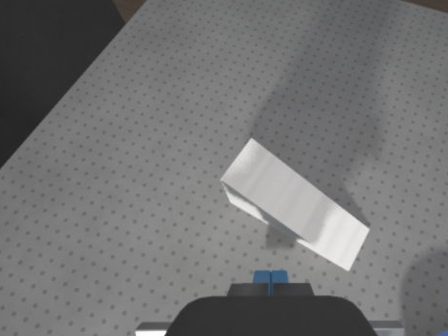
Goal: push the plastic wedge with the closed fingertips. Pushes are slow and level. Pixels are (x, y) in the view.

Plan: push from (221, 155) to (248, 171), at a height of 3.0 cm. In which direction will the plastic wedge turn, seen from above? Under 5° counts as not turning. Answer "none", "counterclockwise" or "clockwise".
none
